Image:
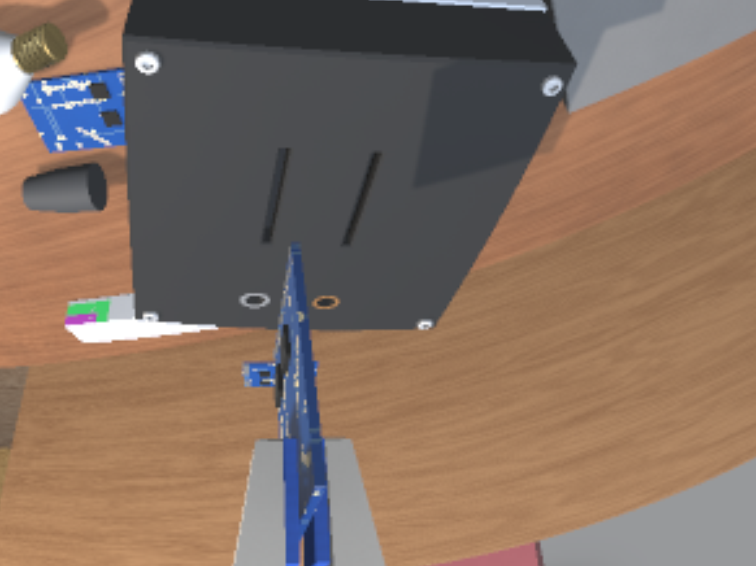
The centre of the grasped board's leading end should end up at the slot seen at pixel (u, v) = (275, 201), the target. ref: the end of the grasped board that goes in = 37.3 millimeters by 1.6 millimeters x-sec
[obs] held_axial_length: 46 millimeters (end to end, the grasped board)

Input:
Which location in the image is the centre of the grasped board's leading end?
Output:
(285, 302)
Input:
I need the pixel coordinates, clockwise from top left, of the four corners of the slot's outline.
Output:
(280, 149), (290, 150), (270, 244), (262, 244)
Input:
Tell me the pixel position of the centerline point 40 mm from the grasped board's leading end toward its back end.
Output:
(301, 490)
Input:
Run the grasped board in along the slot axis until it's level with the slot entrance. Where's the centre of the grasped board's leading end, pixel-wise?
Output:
(280, 162)
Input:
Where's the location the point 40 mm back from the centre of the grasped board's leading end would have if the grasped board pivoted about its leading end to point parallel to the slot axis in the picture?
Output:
(290, 497)
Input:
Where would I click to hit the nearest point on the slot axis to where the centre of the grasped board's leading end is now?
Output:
(278, 336)
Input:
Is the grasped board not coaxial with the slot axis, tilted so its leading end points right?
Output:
no
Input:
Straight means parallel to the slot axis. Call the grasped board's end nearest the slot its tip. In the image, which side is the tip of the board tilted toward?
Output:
Left
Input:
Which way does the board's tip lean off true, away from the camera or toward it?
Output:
Away
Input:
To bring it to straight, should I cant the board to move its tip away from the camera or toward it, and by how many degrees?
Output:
Tip toward the camera, 5°
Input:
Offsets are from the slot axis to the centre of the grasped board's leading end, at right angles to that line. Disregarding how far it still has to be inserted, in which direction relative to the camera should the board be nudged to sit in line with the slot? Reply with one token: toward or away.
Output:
away
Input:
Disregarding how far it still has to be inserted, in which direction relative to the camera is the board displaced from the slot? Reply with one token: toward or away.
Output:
toward
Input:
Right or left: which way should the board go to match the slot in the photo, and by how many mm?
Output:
Left, 1.6 mm
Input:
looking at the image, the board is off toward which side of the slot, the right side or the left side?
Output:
the right side
